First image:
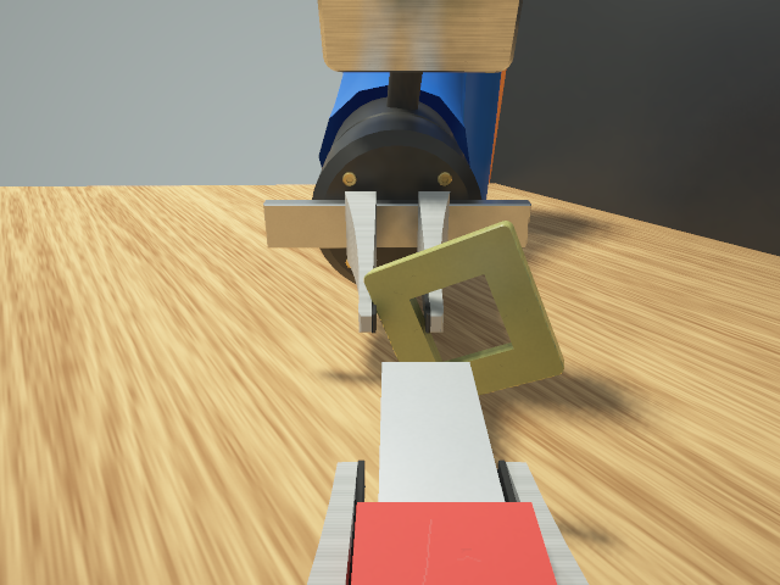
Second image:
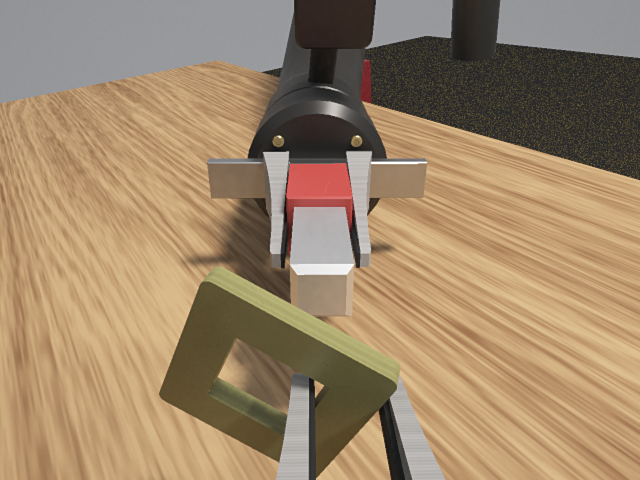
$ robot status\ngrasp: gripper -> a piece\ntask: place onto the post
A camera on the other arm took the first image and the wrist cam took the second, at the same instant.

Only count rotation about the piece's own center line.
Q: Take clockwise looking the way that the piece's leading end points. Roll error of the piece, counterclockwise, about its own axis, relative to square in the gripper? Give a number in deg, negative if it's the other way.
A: -24

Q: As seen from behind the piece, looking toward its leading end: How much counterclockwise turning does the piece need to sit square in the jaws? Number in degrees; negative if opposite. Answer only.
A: 24
